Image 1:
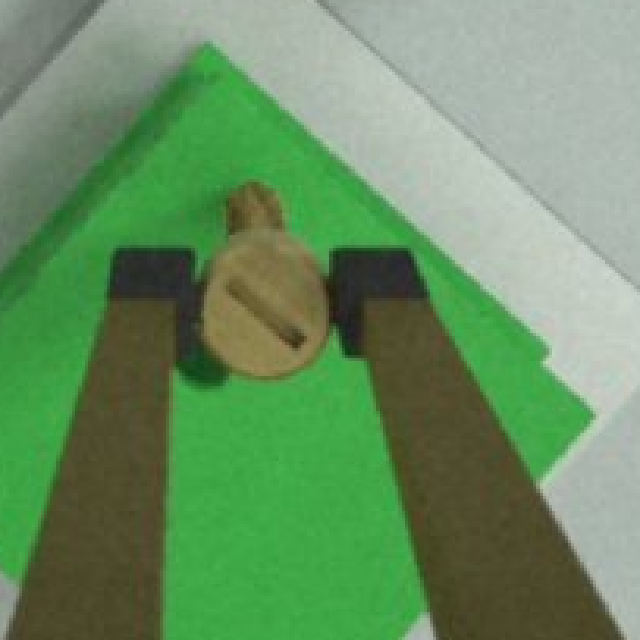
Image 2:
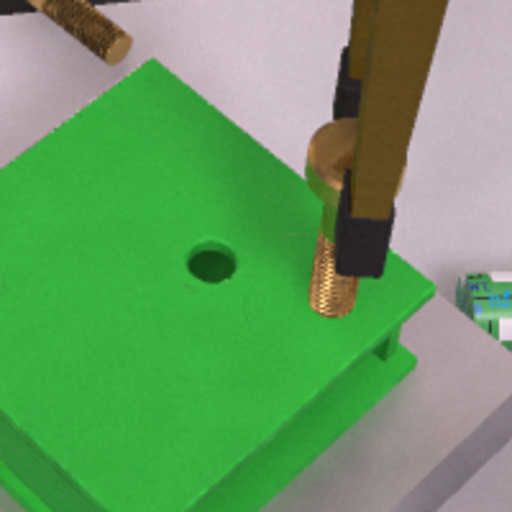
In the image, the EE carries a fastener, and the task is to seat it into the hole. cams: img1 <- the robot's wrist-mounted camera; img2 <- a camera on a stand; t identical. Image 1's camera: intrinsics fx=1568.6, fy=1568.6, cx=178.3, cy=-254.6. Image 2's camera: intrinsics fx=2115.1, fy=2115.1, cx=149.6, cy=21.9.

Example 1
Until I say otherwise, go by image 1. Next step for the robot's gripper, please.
Swing the fastener's tail end 3 deg right, pivoting on its tip. Move the fastener 10 mm left and 18 mm farther from the camera. Then guide it straight in.
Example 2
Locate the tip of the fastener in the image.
(253, 210)
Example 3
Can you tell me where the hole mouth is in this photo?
(203, 360)
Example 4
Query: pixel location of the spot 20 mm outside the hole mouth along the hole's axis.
(211, 425)
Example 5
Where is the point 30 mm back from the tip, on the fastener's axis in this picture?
(262, 286)
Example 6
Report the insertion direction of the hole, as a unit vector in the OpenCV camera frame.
[-0.03, 0.01, 1.00]
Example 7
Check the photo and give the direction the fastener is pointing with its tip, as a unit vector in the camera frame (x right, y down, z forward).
[0.01, 0.01, 1.00]
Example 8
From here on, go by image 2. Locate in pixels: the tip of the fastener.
(331, 300)
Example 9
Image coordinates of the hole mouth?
(212, 259)
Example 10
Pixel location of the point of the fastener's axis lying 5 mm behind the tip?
(334, 282)
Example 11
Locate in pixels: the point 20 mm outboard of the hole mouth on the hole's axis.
(220, 189)
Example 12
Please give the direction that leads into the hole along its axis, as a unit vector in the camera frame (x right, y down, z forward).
[-0.04, 0.65, 0.76]
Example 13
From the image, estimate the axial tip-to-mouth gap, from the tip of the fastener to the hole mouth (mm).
0 mm
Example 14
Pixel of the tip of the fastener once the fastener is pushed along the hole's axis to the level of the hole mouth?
(331, 301)
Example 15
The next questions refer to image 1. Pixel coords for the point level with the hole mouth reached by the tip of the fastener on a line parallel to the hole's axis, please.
(253, 209)
